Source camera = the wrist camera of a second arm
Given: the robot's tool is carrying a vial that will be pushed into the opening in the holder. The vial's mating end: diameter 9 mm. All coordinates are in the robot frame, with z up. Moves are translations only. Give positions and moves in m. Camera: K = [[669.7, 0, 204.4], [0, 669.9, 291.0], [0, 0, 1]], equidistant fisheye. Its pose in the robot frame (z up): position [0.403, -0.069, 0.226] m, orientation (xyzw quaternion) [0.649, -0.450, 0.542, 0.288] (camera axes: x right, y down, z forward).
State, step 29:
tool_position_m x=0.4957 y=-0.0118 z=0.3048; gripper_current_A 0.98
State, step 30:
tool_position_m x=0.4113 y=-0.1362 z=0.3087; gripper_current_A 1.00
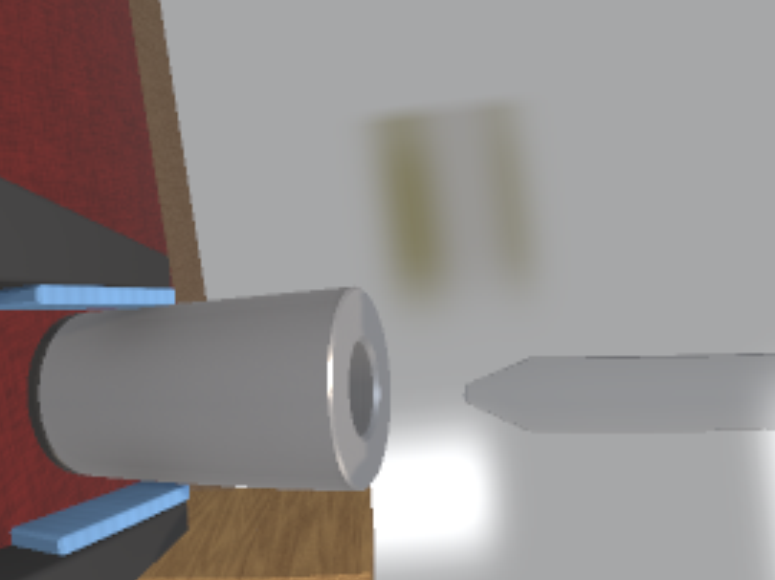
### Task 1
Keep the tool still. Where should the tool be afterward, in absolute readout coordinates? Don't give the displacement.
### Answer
x=0.4113 y=-0.1362 z=0.3087
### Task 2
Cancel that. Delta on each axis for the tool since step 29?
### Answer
x=-0.0844 y=-0.1244 z=0.0039
